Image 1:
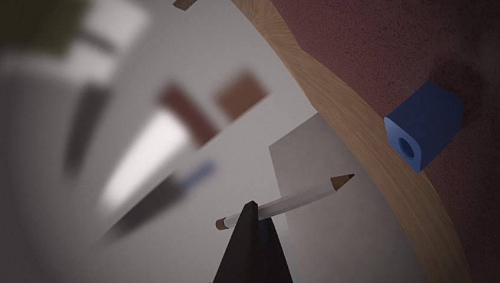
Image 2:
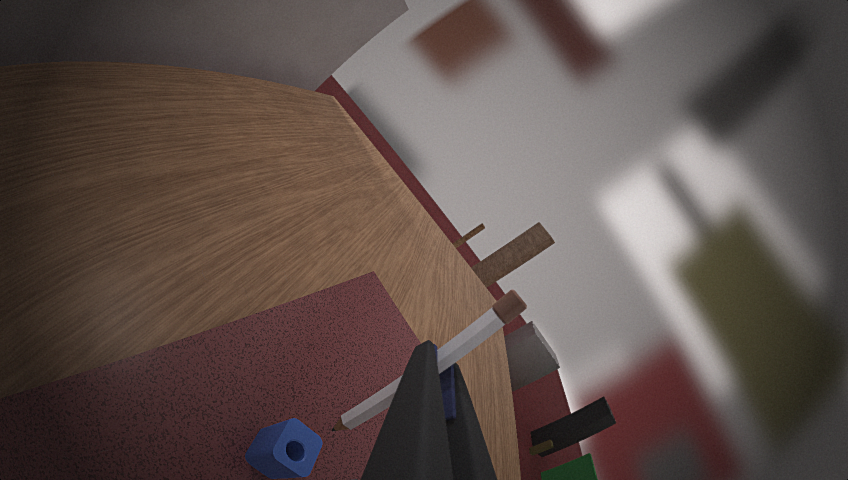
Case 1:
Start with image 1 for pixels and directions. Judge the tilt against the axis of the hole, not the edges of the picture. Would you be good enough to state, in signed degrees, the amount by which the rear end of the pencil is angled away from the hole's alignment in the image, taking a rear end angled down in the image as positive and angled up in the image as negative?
-8°
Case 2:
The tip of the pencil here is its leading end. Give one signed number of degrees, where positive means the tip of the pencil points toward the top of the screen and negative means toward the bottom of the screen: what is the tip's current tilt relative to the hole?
-8
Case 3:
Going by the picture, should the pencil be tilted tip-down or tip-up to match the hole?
tip-up
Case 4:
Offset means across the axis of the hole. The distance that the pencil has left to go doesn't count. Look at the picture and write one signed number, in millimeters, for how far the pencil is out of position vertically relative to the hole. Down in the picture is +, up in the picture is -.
-6.8 mm
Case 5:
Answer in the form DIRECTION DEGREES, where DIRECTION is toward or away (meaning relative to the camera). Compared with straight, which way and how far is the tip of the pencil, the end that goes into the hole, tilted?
toward 9
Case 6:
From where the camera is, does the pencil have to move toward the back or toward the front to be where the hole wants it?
front
